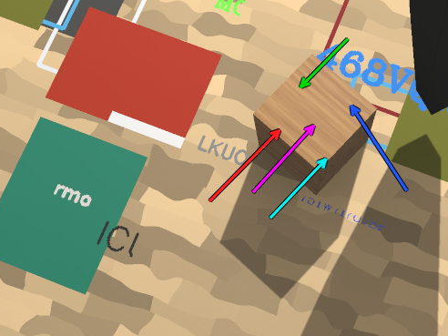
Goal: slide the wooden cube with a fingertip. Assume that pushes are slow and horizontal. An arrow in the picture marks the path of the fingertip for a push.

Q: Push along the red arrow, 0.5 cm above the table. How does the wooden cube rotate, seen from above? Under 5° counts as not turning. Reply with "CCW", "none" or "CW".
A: CW
